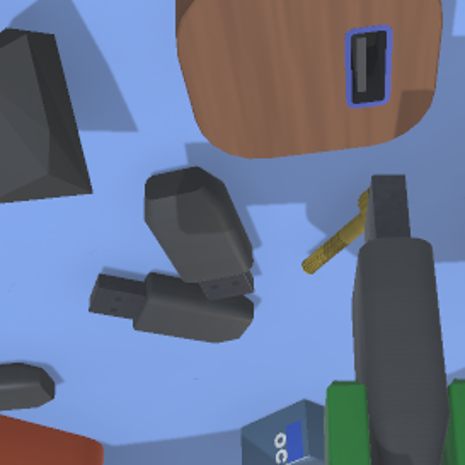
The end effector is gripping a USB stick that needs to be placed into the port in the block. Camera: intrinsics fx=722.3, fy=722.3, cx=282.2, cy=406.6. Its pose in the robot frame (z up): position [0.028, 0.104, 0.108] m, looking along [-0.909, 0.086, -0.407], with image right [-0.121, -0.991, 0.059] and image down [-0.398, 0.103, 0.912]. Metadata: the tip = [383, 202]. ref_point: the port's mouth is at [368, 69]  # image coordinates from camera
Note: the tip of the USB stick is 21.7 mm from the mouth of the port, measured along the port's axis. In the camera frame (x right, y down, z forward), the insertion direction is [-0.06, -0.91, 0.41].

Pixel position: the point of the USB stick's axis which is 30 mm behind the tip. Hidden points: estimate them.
[398, 398]
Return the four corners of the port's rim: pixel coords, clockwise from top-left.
[350, 34], [386, 29], [384, 100], [351, 104]
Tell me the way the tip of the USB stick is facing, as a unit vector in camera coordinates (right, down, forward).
[-0.01, -0.92, 0.38]
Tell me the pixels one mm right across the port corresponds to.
6.9
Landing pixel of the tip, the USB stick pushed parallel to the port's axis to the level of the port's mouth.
[367, 89]
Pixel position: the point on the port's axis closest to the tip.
[385, 184]
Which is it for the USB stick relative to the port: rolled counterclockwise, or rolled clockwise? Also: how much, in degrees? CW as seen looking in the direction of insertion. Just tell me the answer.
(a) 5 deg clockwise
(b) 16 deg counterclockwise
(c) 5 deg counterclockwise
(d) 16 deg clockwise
a
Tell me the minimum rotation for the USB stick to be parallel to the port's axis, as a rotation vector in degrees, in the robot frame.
[3, 1, 0]
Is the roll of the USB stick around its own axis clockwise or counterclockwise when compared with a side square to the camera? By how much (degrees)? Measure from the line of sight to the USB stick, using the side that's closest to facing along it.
Clockwise, 9 deg
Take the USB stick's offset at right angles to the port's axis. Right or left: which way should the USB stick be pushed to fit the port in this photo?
It should be pushed to the right.
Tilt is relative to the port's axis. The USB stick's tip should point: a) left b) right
a
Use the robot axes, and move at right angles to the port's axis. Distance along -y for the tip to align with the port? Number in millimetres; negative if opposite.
0
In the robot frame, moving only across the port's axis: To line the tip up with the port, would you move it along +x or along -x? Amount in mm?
+x, 4 mm
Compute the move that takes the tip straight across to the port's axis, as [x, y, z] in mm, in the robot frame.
[3.7, -0.2, 0.0]
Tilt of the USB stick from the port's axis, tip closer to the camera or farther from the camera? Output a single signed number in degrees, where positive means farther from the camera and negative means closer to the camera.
-1
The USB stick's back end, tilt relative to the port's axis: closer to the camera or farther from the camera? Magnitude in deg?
Farther, 1 deg
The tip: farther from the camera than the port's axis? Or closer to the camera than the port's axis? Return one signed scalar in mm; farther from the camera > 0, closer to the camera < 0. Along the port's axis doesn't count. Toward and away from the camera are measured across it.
4
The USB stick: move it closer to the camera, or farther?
Closer
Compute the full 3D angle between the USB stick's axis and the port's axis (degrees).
3 deg
